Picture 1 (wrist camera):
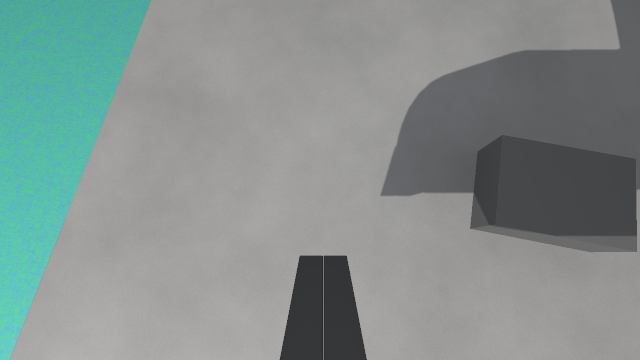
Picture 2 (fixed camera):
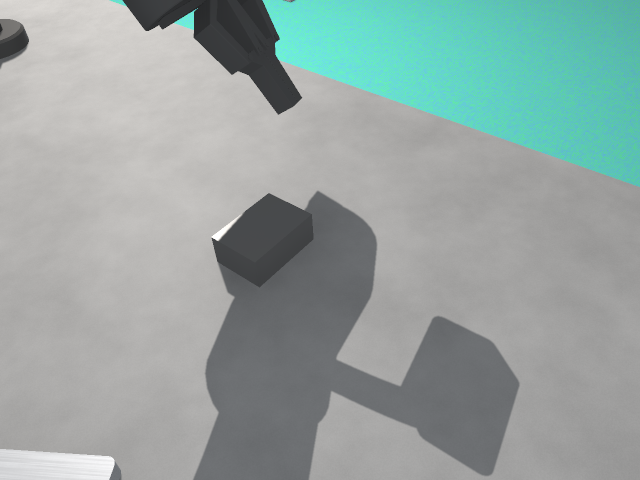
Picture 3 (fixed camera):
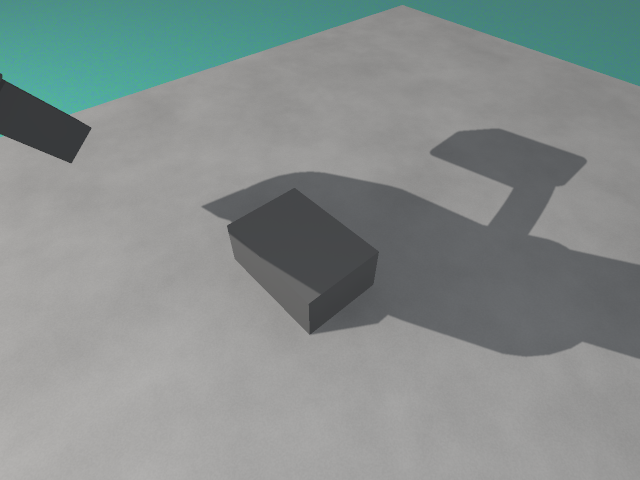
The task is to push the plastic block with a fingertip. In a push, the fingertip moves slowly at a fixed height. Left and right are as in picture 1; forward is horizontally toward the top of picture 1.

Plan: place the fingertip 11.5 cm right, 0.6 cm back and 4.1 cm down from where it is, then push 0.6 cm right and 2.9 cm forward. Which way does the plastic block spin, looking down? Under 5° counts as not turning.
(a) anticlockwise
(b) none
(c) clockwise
a
